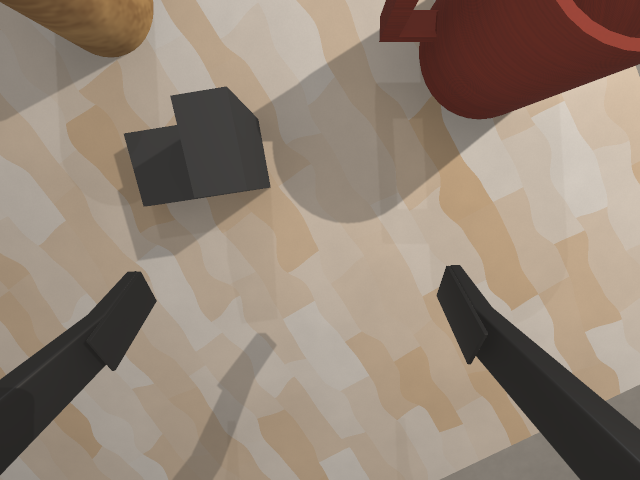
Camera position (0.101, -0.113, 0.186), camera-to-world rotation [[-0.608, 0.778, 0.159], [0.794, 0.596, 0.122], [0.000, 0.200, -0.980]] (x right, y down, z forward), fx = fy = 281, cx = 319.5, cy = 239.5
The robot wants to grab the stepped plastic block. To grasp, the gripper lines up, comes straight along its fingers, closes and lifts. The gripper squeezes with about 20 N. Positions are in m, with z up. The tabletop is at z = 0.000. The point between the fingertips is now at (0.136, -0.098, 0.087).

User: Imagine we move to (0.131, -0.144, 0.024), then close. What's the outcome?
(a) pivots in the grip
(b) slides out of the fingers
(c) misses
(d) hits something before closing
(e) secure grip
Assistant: e

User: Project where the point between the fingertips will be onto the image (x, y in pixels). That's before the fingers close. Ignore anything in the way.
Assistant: (243, 191)

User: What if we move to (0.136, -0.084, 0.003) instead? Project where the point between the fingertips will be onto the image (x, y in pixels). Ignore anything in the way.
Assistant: (323, 251)

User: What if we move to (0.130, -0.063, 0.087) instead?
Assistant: (376, 323)
